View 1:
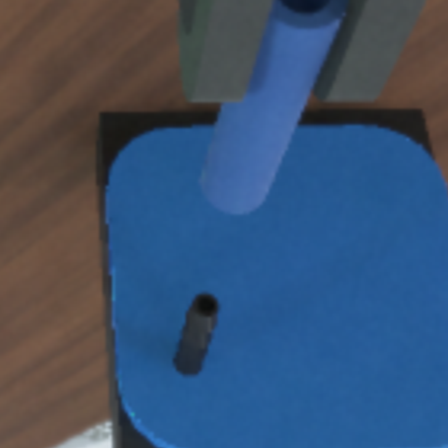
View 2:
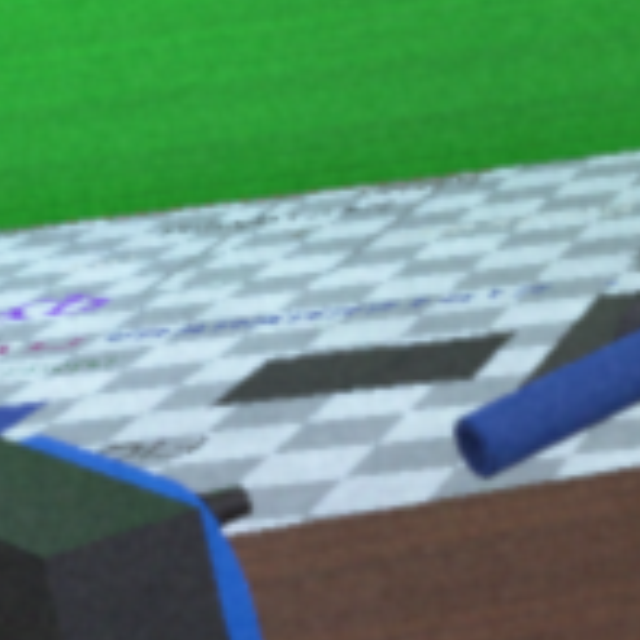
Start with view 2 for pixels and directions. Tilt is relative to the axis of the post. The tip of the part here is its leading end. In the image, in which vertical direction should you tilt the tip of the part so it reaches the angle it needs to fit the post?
Up
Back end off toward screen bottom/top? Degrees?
Toward screen top, 7°
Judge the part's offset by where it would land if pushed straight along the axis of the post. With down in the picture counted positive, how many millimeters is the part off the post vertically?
2.5 mm
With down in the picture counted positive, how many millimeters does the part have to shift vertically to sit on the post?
-2.5 mm
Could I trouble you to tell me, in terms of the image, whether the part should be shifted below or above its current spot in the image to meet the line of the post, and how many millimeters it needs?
Above, 2.5 mm
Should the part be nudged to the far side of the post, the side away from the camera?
No
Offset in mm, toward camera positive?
-0.8 mm
